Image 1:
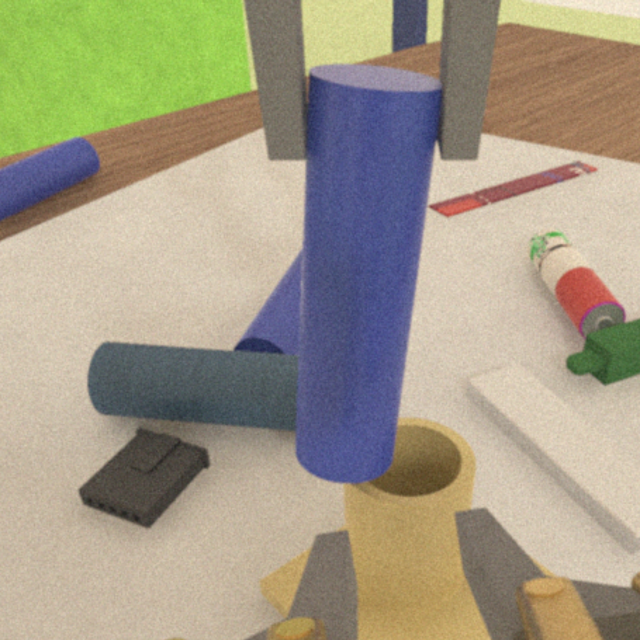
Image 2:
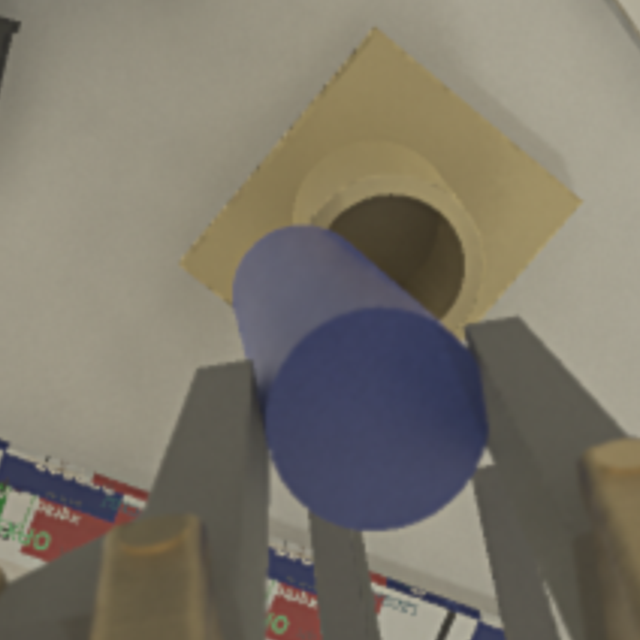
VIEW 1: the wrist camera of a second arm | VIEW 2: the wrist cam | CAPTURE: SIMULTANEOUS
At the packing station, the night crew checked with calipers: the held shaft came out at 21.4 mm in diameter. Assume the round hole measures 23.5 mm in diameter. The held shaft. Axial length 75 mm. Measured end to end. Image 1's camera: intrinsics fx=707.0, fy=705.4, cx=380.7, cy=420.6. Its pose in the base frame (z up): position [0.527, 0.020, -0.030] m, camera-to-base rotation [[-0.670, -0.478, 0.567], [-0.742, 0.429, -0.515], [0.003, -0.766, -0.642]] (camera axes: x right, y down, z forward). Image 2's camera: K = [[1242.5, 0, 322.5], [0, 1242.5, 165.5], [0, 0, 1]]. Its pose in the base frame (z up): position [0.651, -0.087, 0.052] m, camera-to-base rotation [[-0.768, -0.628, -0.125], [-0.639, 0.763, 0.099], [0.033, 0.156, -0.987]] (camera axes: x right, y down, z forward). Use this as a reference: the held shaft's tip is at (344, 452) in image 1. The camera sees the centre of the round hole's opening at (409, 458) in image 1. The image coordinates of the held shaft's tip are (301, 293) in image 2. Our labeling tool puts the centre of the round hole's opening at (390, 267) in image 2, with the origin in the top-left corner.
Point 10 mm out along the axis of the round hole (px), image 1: (410, 424)
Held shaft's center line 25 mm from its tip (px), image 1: (353, 352)
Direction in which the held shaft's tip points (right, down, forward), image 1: [-0.10, 0.82, 0.57]
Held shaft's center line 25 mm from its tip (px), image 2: (319, 323)
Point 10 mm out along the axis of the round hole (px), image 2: (396, 283)
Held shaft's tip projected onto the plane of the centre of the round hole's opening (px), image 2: (301, 288)
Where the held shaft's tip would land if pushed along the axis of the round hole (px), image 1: (344, 462)
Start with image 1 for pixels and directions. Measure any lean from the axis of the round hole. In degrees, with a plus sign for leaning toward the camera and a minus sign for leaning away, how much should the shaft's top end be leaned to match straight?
+5°
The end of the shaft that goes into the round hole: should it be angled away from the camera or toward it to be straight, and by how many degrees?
Away from the camera, 5°
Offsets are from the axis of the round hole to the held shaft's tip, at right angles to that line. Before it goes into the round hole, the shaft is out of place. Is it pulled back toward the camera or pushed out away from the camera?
Pulled back
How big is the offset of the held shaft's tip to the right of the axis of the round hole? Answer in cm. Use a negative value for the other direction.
-1.43
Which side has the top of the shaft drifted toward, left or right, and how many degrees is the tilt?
Right, 5°
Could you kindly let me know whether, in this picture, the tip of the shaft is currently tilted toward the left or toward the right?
The tip is tilted toward the left.
